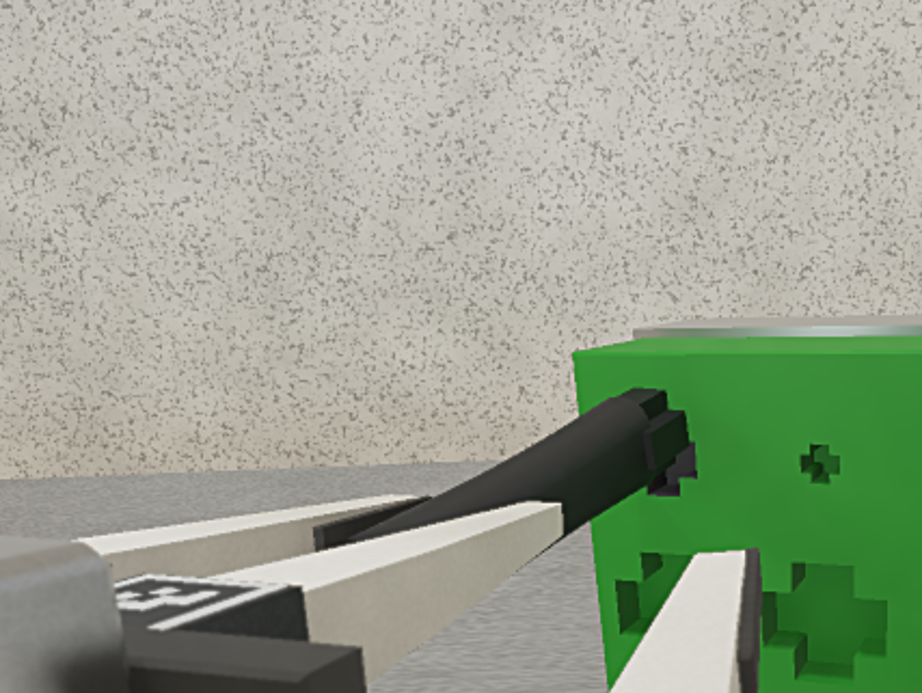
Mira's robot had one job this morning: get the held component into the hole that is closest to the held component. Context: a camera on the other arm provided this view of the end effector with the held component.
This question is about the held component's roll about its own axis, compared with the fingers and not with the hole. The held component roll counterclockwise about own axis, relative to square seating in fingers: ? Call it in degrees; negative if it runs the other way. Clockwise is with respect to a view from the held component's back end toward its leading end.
2
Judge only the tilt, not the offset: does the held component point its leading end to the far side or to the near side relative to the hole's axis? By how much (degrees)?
near side, 12°
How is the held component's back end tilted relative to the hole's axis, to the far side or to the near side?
far side
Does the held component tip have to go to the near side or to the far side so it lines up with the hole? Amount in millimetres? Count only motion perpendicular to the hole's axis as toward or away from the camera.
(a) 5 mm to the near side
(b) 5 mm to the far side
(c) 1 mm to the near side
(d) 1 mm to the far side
b
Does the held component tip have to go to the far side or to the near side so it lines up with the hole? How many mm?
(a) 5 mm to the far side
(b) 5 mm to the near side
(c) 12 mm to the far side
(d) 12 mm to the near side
a
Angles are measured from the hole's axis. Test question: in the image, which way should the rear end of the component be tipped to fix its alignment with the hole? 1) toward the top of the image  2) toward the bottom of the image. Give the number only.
1
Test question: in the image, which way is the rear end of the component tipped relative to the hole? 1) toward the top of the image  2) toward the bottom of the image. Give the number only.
2
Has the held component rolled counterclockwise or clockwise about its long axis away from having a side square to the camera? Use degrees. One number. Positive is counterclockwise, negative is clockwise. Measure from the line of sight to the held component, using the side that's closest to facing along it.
-30
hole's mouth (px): (660, 459)
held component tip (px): (656, 424)
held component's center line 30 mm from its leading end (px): (573, 475)
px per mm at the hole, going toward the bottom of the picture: 4.4
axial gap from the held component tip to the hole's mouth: 3 mm
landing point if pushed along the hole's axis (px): (663, 421)
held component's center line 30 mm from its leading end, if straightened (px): (590, 451)
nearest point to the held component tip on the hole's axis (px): (654, 462)
